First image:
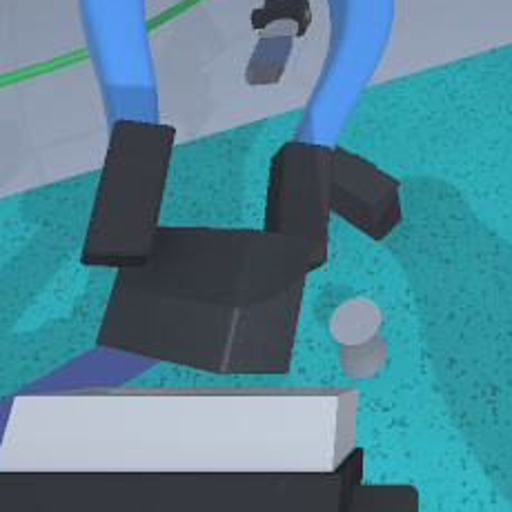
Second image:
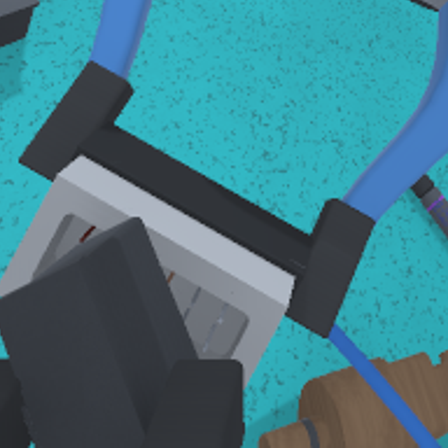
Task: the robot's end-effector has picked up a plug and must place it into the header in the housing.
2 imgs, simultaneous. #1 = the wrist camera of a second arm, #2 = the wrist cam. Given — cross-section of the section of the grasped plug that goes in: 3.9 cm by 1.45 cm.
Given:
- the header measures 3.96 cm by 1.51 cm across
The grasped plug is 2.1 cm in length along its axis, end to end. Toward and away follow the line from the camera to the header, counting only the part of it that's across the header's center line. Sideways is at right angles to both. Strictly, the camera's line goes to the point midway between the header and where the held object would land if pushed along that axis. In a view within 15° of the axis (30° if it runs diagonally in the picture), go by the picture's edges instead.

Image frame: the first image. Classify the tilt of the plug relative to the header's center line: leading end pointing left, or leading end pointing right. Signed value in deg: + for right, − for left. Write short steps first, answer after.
Leading end at x=186, y=357
20 mm back along its center line: x=216, y=238
If it were straight, that would be at x=208, y=239
The difference has a component of 8.4 px right
At about 5.51 px/mm, that's 8.4 / 5.51 = 1.5 mm
Its back end leans asin(1.5 / 20) = 4° that way, so its leading end points left
Answer: -4
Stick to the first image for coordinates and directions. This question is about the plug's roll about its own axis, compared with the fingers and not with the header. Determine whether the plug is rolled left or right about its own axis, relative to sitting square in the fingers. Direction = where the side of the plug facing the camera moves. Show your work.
Across its leading end, its midline runs from x=149, y=357 to x=220, y=358
Square in the fingers, that would run from x=142, y=355 to x=228, y=360
So it's rolled about 26° right
Answer: right
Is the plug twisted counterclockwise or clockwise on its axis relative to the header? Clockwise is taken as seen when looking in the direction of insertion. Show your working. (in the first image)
Across its leading end, its midline runs from x=149, y=357 to x=220, y=358
Matched to the header, that would run from x=169, y=360 to x=201, y=355
So it's rolled about 35° clockwise
Answer: clockwise
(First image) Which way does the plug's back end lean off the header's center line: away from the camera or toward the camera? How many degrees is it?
toward, 5°
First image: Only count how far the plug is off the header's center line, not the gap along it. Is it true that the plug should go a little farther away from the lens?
No
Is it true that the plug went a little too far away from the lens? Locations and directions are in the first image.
Yes
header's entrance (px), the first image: x=204, y=391
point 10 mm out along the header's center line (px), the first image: x=215, y=325
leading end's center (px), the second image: x=147, y=337
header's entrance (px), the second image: x=139, y=299
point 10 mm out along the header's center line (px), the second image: x=116, y=336
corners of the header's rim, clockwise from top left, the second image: x=67, y=210, x=252, y=317, x=213, y=390, x=28, y=282
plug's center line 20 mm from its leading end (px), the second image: x=88, y=416
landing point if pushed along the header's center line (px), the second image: x=157, y=318
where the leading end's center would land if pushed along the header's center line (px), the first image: x=180, y=390
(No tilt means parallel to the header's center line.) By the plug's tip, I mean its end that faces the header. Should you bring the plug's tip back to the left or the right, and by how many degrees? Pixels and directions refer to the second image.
The left, 6°
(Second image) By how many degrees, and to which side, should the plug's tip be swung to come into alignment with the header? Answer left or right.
6 degrees, left
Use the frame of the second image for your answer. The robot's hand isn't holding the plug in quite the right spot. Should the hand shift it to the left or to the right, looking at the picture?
It should shift it to the left.
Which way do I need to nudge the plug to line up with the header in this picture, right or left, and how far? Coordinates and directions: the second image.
Left, 4.7 mm
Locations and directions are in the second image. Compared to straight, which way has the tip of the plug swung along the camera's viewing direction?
Away from the camera
